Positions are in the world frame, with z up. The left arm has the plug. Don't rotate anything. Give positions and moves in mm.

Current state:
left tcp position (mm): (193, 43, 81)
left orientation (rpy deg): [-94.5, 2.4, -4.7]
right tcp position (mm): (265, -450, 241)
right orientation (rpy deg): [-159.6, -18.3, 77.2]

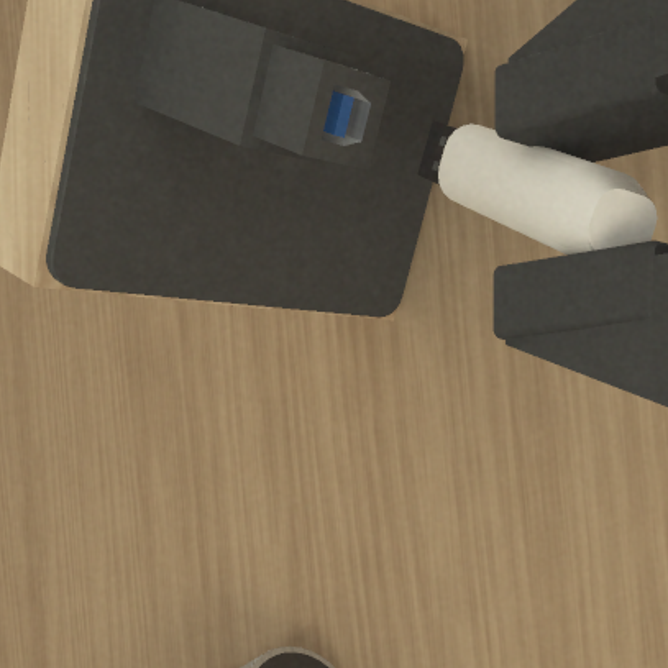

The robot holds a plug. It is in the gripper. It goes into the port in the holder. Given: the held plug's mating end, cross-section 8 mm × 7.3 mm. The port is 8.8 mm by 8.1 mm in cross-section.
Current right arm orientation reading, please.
[-159.6, -18.3, 77.2]
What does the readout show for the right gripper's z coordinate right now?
241 mm
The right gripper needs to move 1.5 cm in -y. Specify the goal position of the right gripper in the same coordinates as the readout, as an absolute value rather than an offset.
(265, -465, 241)
